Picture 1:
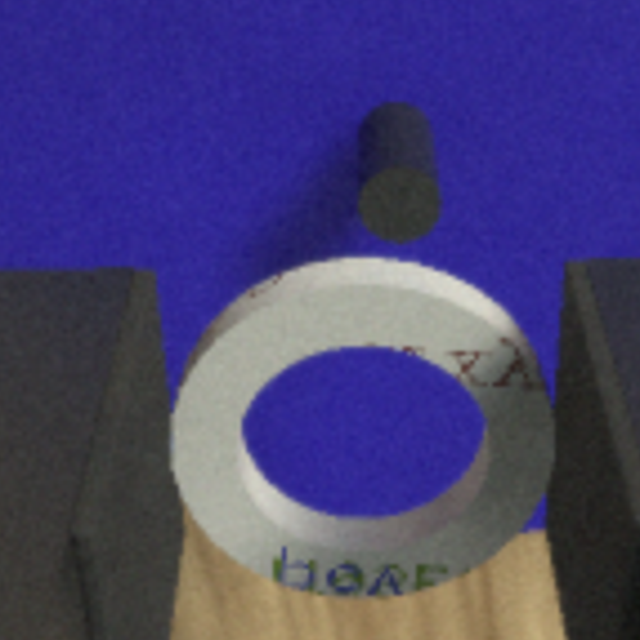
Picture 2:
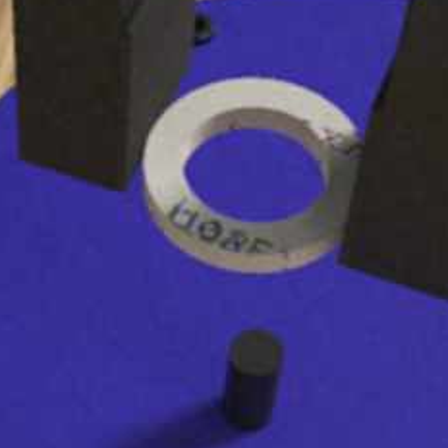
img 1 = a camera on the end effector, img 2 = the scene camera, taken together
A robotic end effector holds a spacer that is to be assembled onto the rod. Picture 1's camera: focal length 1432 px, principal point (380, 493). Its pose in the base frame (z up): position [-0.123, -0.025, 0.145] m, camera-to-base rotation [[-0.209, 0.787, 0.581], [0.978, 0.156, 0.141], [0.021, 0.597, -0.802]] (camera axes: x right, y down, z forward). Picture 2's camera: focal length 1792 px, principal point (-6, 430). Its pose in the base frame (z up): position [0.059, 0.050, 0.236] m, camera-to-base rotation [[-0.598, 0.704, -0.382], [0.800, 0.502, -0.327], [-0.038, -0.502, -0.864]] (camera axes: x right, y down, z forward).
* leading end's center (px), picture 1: (363, 422)
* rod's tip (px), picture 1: (400, 205)
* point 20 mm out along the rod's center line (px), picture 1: (408, 311)
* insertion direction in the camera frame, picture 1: [-0.02, -0.60, 0.80]
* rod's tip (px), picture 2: (256, 351)
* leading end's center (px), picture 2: (252, 184)
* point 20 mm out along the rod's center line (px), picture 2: (270, 269)
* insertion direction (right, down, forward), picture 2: [0.04, 0.50, 0.86]
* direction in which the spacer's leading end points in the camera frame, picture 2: [0.04, 0.50, 0.86]
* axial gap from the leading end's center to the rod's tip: 36.2 mm
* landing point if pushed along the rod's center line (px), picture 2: (230, 343)
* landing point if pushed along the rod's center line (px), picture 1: (358, 207)
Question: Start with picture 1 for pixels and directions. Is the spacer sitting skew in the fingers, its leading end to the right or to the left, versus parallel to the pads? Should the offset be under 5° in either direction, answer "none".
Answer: none
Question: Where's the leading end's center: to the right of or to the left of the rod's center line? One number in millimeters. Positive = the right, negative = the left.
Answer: -3.9
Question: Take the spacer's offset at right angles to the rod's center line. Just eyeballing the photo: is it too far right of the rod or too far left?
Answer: It's too far left.
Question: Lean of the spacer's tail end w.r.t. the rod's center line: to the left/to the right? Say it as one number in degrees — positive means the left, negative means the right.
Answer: 0.0
